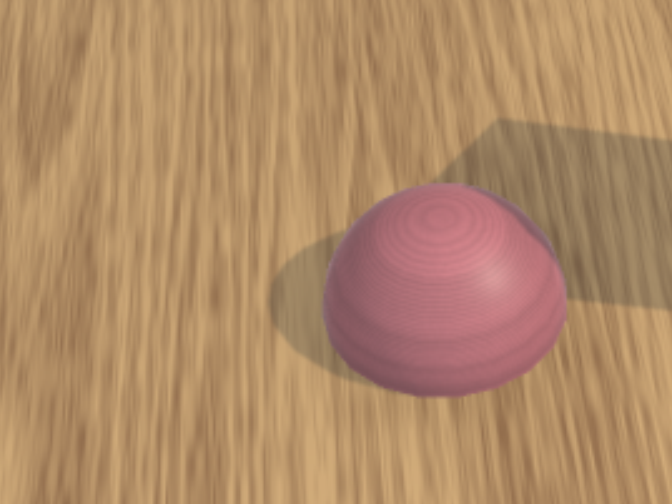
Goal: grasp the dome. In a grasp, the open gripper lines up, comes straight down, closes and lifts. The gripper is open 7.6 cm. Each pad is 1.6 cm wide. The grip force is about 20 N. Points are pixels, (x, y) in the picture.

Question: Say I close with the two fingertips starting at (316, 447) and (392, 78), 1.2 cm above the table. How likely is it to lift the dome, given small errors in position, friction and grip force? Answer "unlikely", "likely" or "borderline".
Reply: unlikely
